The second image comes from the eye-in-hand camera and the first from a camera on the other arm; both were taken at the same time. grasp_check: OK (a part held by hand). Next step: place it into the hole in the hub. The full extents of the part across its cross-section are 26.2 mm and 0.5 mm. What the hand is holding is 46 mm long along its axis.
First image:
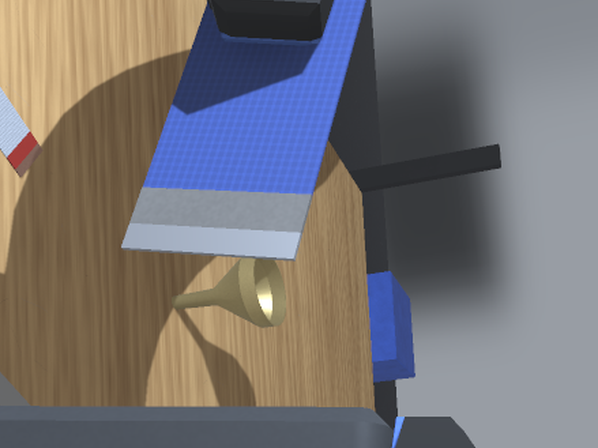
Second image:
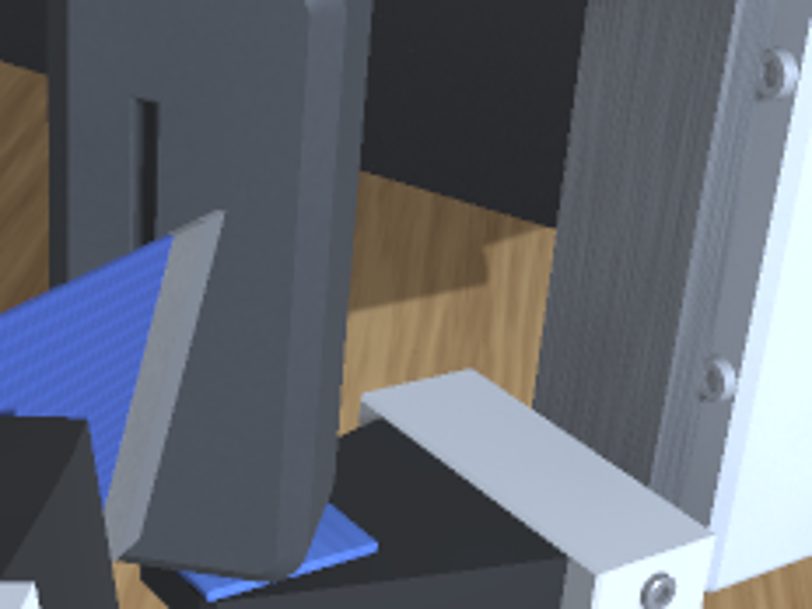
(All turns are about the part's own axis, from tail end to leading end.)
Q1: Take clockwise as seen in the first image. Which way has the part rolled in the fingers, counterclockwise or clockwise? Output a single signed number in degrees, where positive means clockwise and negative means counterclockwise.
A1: -18

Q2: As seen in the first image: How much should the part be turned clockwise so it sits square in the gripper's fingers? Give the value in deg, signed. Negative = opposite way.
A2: 18
